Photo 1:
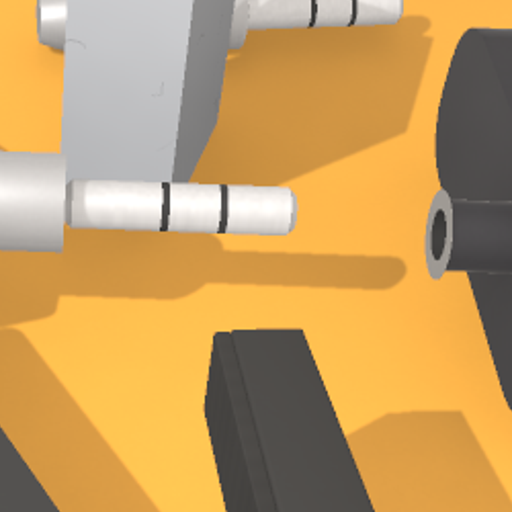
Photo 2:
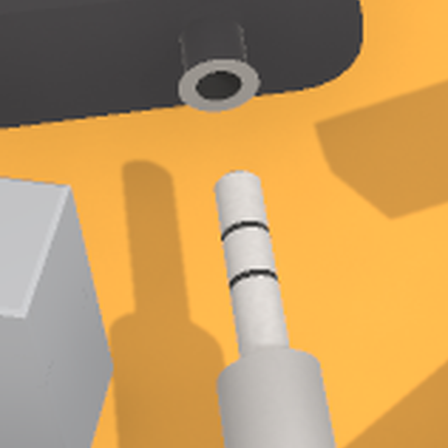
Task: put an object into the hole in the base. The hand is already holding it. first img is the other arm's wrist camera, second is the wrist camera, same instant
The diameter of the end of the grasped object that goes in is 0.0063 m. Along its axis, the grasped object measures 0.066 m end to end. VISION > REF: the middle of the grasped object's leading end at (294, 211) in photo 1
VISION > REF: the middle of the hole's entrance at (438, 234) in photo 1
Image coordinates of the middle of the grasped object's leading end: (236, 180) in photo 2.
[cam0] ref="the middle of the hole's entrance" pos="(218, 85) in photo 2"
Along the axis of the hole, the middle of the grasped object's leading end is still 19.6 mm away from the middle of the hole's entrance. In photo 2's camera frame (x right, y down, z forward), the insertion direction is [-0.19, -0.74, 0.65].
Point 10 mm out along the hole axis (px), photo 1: (362, 231)
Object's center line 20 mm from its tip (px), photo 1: (140, 206)
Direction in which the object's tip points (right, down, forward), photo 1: [1.00, 0.04, -0.01]
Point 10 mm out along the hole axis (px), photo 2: (226, 138)
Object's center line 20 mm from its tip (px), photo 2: (257, 306)
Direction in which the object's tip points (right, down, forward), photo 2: [-0.21, -0.73, 0.65]
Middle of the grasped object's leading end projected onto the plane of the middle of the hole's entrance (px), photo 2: (220, 72)
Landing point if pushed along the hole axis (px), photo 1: (444, 218)

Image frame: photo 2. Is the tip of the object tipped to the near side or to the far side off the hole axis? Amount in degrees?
0°

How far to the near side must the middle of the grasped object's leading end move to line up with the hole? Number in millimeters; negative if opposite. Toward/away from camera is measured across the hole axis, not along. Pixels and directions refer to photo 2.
-3.0

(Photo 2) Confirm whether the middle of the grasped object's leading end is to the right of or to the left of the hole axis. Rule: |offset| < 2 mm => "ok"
ok

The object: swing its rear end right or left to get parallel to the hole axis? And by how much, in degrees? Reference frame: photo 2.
1° left

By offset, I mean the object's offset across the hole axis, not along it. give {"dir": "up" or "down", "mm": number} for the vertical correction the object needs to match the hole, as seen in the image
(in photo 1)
{"dir": "down", "mm": 2.1}
